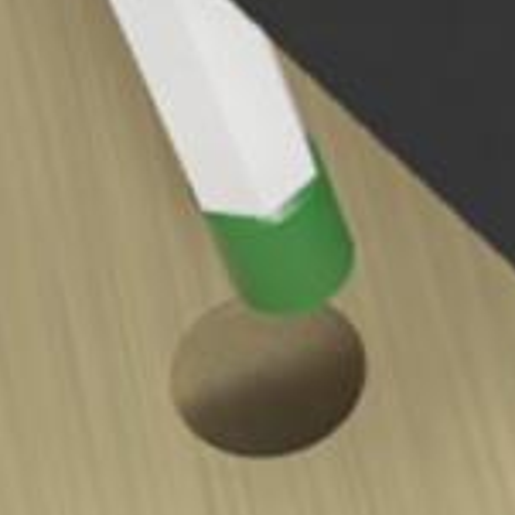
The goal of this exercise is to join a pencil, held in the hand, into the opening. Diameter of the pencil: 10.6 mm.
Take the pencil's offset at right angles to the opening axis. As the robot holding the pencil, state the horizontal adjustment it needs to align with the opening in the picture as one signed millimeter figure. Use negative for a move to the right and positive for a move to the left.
+4.0 mm
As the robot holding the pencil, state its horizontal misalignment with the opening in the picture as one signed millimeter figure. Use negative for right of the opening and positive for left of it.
-4.0 mm
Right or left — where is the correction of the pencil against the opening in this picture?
Left
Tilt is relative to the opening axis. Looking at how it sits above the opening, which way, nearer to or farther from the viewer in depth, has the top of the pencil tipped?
Away from the viewer
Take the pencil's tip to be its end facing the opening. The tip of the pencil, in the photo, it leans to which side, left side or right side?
right
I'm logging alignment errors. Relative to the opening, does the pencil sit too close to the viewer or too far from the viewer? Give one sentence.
It sits too far from the viewer.
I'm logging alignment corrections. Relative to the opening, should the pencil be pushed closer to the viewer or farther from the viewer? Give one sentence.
It should be pushed closer to the viewer.
